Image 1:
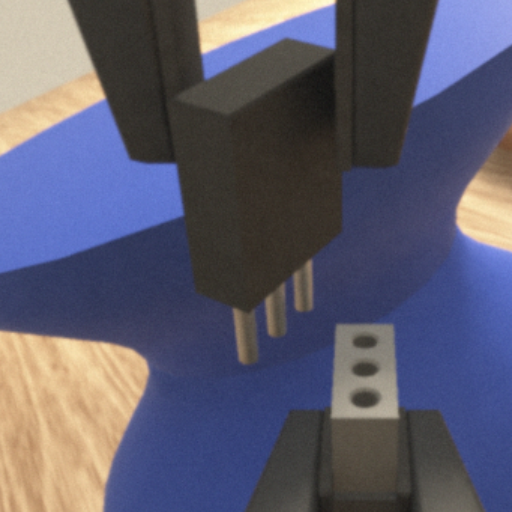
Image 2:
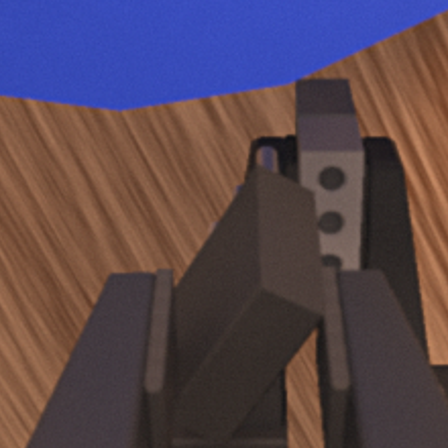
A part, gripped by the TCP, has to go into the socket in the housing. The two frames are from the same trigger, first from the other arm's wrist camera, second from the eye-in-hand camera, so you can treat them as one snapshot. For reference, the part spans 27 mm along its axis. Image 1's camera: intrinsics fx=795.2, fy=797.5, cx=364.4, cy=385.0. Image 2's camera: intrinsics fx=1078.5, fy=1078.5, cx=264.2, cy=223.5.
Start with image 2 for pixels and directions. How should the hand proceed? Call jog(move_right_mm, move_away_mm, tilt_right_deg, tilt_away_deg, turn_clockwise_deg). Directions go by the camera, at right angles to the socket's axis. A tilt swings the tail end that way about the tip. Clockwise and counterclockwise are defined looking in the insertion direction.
jog(9.0, 4.8, -1, -6, -30)

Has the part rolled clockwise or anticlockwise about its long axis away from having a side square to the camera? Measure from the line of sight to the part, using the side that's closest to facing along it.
Clockwise

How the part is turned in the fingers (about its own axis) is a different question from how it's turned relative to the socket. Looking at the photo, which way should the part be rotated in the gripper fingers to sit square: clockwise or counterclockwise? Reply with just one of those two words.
counterclockwise

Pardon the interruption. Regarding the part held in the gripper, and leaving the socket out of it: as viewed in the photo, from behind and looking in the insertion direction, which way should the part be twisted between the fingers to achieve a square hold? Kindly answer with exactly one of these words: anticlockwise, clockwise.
anticlockwise
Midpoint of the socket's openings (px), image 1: (364, 367)
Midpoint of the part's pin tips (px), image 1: (277, 331)
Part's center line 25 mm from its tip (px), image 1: (261, 100)
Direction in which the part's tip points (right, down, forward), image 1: [-0.02, 0.73, 0.68]
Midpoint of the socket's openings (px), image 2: (330, 224)
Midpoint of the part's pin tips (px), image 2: (241, 193)
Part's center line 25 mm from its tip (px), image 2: (242, 351)
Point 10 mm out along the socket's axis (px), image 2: (336, 270)
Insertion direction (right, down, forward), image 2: [0.00, -0.45, 0.89]
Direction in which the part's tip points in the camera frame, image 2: [-0.02, -0.54, 0.84]
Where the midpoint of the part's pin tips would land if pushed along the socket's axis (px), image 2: (241, 186)
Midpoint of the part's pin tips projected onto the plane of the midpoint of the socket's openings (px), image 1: (278, 343)

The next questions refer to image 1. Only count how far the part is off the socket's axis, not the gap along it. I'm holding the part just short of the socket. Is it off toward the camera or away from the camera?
It's off away from the camera.

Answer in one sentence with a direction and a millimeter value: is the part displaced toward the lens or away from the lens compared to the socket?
It is displaced 5.0 mm away from the lens.

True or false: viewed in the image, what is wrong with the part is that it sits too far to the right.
False

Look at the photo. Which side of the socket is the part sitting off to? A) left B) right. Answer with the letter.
A
